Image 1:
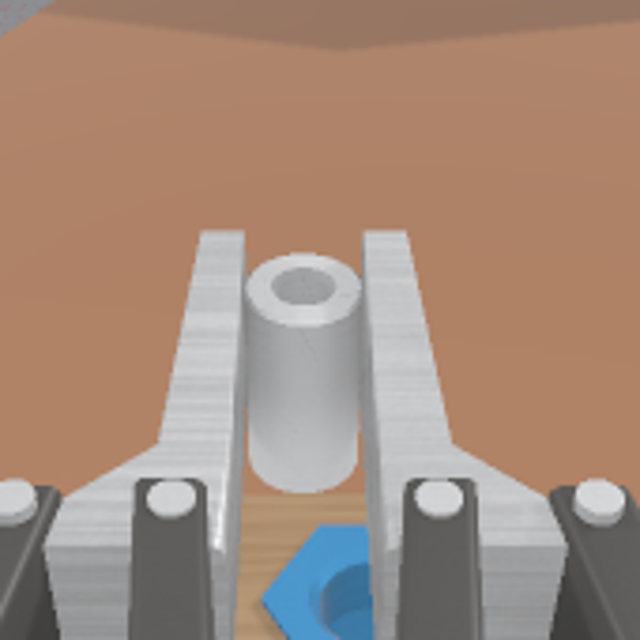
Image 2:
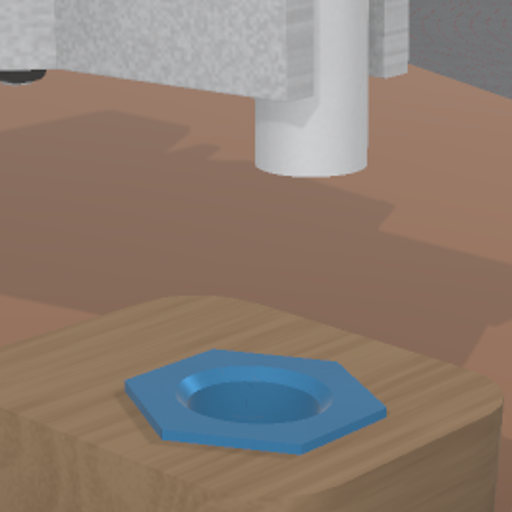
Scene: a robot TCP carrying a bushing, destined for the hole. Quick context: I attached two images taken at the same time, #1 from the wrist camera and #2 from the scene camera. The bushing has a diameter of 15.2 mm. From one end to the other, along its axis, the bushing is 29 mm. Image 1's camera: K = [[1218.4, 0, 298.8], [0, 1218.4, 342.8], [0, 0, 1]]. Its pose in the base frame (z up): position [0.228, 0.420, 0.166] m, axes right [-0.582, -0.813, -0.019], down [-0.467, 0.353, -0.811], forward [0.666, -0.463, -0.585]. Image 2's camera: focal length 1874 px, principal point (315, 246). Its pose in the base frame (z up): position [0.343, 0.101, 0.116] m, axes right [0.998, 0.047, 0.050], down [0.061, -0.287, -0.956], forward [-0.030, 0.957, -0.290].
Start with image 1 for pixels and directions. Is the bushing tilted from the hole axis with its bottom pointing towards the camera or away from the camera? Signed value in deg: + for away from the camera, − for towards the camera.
+3
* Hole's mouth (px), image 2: (254, 393)
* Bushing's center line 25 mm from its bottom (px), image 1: (303, 311)
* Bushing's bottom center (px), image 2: (311, 163)
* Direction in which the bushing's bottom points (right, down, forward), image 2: [0.00, 0.96, 0.28]
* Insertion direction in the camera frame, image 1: [0.02, 0.81, 0.59]
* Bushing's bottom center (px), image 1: (303, 454)
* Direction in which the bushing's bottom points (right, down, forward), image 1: [0.00, 0.78, 0.62]
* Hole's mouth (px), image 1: (377, 596)
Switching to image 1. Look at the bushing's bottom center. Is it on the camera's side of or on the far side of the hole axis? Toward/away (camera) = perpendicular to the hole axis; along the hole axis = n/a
Camera's side
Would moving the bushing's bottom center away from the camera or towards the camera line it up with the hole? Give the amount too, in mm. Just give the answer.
Away, 1.1 mm
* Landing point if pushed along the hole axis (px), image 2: (300, 371)
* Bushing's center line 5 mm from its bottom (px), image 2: (311, 127)
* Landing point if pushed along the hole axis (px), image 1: (306, 601)
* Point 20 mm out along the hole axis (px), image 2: (260, 252)
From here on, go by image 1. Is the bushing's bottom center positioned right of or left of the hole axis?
Left
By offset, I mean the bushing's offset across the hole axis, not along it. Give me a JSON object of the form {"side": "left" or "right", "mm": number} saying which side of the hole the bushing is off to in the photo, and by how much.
{"side": "left", "mm": 11.0}
